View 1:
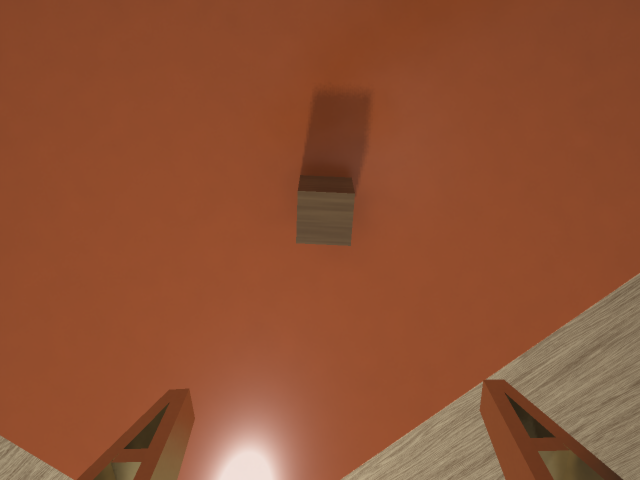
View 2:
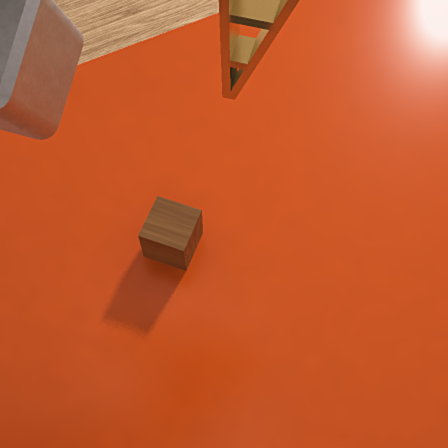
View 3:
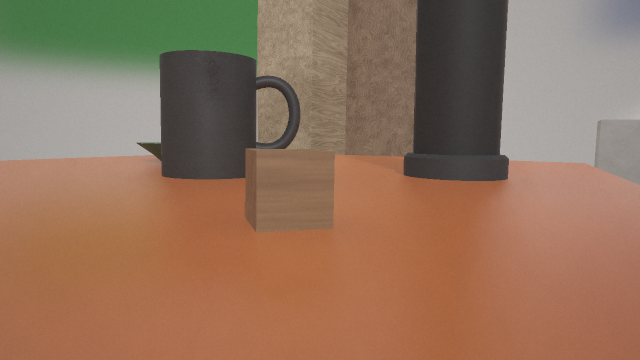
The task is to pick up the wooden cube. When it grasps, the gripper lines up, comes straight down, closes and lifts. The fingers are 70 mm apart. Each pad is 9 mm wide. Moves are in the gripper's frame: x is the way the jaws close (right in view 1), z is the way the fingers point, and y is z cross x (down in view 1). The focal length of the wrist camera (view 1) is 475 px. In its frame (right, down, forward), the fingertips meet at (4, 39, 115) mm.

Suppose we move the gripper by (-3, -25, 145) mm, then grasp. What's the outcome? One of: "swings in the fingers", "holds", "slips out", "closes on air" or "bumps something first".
closes on air
